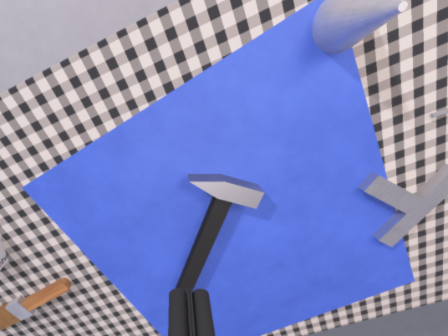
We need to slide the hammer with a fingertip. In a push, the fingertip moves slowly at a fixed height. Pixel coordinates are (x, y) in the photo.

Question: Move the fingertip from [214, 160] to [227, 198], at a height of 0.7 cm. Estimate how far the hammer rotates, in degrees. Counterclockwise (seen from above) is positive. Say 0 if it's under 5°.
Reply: 0
